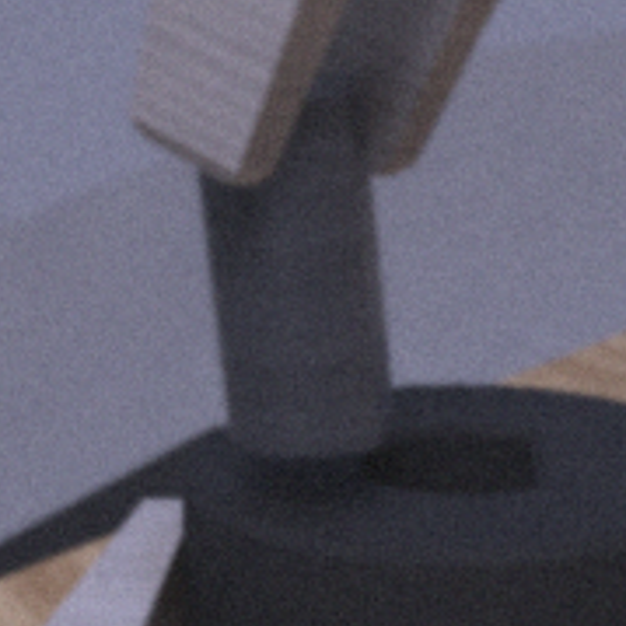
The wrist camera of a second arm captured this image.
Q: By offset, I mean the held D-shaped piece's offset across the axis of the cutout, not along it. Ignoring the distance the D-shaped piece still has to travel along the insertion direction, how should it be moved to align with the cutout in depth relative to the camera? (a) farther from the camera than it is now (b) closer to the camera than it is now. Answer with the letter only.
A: a
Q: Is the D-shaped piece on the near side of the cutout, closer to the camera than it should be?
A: Yes
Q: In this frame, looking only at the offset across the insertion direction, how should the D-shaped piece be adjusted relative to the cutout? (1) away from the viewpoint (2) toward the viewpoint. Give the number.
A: 1
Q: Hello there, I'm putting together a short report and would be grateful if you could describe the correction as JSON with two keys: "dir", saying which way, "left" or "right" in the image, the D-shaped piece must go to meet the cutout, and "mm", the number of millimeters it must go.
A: {"dir": "right", "mm": 11.9}
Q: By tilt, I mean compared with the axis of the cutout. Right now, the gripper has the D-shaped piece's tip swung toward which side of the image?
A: Right
